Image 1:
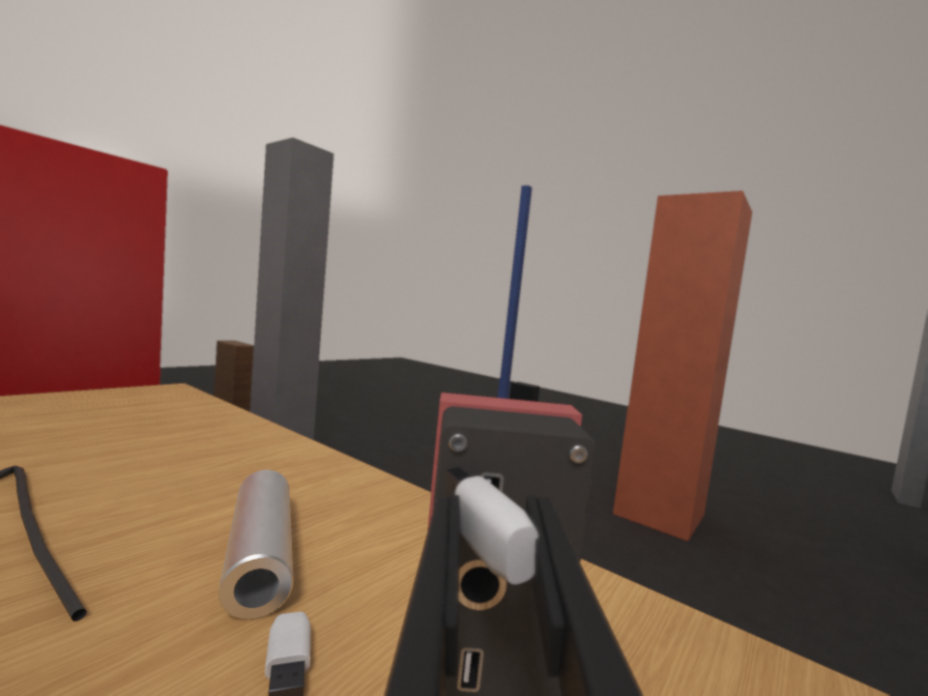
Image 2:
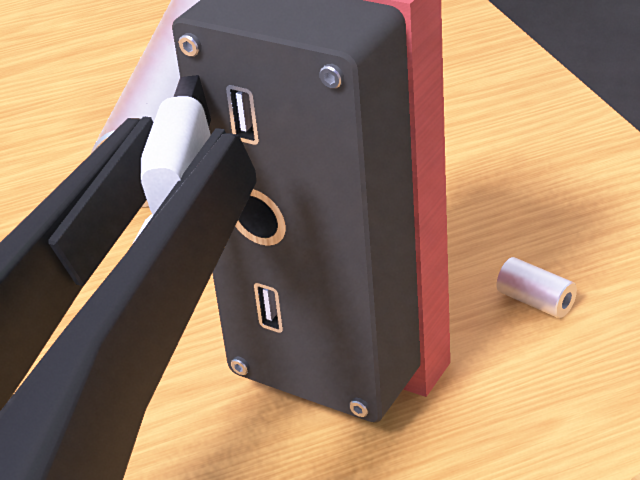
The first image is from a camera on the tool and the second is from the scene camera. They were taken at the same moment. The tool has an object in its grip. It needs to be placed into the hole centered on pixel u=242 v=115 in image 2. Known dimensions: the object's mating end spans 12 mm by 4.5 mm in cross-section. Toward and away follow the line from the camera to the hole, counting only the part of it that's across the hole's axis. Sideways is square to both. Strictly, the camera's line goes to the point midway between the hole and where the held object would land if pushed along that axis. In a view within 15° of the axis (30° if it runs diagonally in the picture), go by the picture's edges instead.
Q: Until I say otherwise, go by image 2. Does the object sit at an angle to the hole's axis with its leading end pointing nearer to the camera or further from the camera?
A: further

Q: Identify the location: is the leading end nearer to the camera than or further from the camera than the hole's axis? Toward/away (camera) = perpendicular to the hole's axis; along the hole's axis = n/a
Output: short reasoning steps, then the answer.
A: Image 2: leading end at [195, 98], hole at [242, 115]
Image 1: leading end at [452, 487], hole at [489, 496]
Let g be the gap along the axis, d the offset away from image 2's camera, and s the offset downward in image 2
s ≈ -9.6 mm
In image 2 it looks 5.3 mm out along the axis: 0.73 g + 0.68 d + 0.02 s = 5.3
In image 1 it looks -10.4 mm across the axis (right is positive): -0.88 d + 0.47 s = -10.4
Solving: g = 1.3 mm, d = 6.7 mm
Answer: further

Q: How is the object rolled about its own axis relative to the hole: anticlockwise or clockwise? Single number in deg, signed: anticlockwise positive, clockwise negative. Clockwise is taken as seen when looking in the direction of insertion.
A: 6

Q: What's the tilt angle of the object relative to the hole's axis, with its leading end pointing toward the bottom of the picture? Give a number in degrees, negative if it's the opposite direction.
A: -17
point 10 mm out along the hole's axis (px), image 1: [492, 511]
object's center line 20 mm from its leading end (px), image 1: [484, 518]
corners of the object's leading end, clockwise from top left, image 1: [445, 469], [459, 466], [459, 504], [445, 508]
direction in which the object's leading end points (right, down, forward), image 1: [-0.44, -0.13, 0.89]
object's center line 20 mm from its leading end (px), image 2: [180, 147]
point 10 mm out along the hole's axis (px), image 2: [217, 137]
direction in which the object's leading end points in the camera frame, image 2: [0.10, -0.60, 0.79]
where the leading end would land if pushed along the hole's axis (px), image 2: [198, 96]
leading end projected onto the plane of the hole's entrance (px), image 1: [452, 485]

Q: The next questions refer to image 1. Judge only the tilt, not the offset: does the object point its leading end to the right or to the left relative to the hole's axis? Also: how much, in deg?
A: 24 degrees left

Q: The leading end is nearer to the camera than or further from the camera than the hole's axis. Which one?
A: nearer

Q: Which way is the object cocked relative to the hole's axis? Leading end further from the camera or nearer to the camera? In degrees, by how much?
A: 5 degrees nearer

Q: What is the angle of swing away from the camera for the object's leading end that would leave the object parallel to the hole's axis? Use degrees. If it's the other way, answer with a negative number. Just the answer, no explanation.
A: 5
